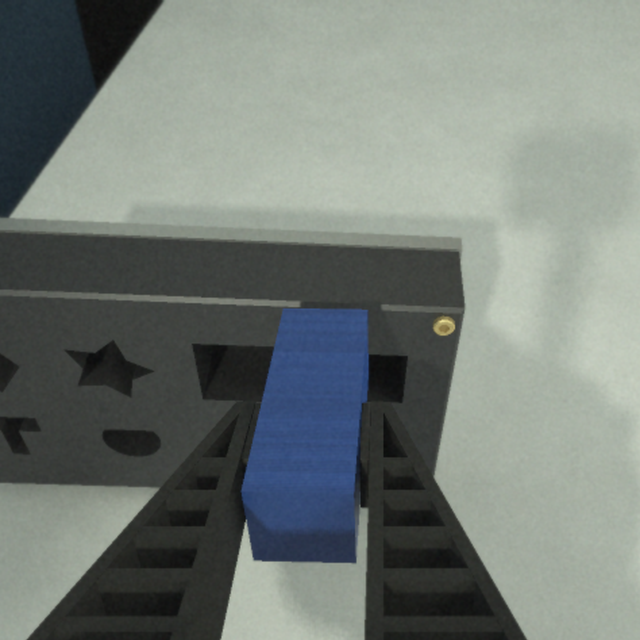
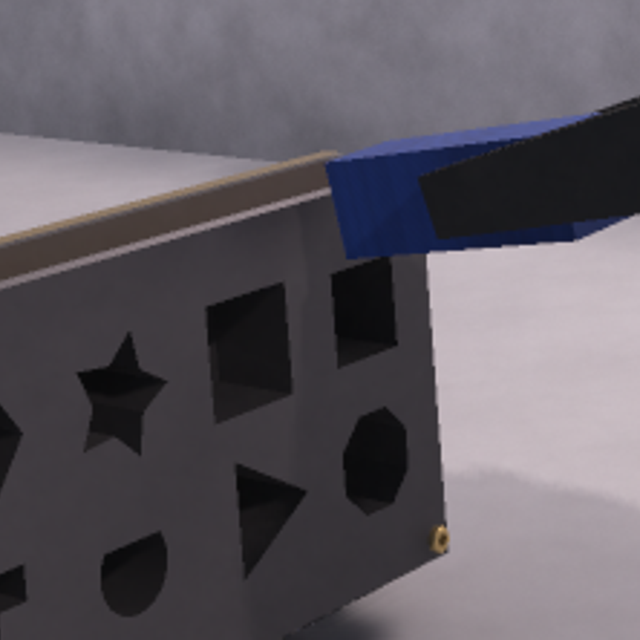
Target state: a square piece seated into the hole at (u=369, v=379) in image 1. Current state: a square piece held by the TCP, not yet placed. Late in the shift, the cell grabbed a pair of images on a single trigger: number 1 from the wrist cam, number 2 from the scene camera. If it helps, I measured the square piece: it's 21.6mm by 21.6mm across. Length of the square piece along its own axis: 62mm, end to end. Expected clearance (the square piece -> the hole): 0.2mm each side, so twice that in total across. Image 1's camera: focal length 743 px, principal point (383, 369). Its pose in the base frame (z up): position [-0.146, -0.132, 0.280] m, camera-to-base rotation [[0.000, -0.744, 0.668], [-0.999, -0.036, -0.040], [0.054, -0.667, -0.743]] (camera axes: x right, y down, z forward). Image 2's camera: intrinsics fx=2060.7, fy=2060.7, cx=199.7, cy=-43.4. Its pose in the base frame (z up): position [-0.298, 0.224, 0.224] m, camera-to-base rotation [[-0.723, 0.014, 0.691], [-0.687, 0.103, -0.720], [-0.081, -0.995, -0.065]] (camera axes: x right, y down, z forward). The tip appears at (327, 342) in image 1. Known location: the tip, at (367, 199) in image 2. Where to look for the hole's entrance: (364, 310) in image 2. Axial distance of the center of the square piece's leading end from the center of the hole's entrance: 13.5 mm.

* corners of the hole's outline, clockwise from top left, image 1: (333, 353), (407, 355), (402, 403), (333, 400)
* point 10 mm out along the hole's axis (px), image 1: (369, 404)
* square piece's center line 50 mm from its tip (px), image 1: (307, 484)
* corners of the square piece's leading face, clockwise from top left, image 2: (324, 162), (387, 140), (409, 234), (346, 259)
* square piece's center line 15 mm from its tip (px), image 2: (418, 193)
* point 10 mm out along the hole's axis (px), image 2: (398, 315)
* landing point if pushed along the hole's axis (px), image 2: (320, 195)
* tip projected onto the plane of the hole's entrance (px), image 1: (329, 307)
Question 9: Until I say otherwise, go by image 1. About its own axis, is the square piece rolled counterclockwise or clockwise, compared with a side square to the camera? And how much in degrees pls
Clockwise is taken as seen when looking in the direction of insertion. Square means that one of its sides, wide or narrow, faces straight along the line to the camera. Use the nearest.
counterclockwise, 9 degrees
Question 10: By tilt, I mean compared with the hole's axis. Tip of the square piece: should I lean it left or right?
Left.
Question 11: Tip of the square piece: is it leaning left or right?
Right.
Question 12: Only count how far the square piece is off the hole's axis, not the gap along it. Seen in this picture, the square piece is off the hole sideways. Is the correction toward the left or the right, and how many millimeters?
Toward the right, 12.4 mm
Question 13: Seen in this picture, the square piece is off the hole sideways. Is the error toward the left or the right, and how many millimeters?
Toward the left, 12.4 mm
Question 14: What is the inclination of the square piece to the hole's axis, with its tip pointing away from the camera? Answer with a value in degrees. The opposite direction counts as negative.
9
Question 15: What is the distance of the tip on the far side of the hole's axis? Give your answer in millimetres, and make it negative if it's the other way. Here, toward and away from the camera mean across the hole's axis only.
-29.2
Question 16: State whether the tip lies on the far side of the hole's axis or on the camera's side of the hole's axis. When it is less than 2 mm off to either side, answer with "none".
camera's side
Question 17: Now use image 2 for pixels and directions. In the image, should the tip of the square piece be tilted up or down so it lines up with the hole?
up
